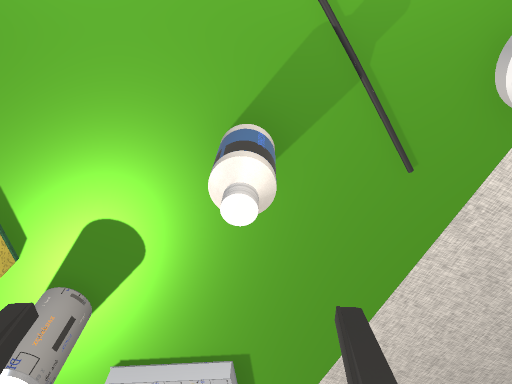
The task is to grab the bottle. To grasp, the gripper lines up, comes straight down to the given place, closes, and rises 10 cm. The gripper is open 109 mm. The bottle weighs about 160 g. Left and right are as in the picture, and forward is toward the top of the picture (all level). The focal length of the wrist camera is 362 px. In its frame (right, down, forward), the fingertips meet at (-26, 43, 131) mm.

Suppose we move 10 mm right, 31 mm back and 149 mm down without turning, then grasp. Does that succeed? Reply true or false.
true
